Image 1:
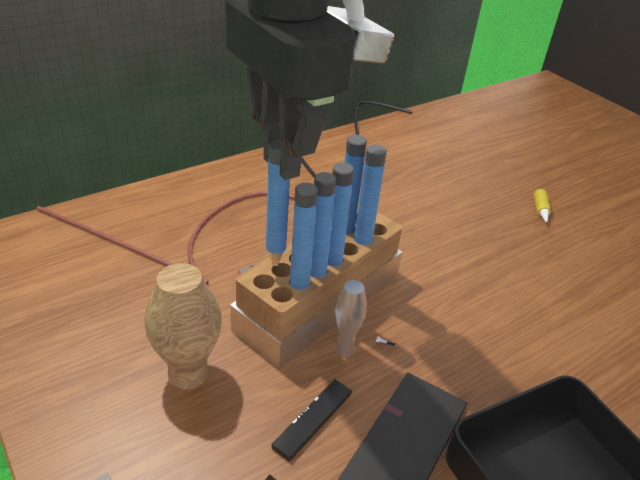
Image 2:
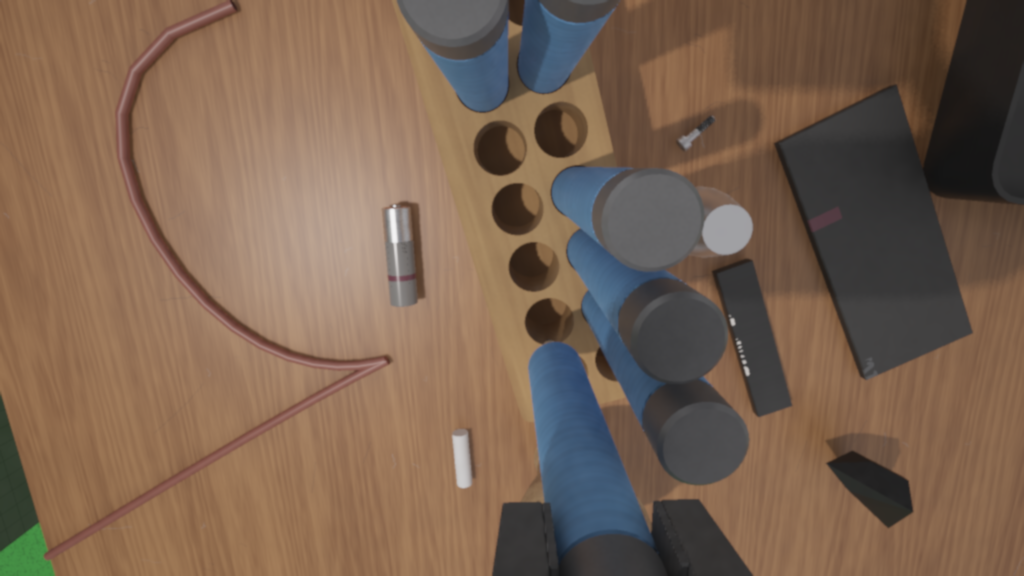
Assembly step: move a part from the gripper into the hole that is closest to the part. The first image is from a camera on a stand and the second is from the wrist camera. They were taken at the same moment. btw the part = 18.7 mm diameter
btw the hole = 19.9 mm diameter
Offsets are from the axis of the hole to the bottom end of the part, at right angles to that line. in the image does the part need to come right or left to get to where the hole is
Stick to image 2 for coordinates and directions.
right
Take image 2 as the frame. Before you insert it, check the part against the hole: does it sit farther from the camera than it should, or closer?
Farther
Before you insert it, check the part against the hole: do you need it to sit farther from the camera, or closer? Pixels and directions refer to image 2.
Closer
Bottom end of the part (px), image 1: (275, 269)
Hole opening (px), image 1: (282, 269)
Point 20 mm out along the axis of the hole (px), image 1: (282, 253)
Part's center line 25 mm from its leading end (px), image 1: (275, 249)
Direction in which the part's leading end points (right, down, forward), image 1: [-0.08, 0.77, 0.63]
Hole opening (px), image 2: (549, 322)
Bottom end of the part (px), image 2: (548, 341)
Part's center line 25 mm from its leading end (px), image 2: (554, 365)
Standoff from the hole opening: 3.1 mm
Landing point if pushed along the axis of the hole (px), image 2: (547, 339)
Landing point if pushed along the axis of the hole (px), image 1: (274, 271)
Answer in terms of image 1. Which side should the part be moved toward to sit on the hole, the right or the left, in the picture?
right
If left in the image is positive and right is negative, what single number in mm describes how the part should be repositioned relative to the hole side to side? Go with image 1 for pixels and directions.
-6.5 mm
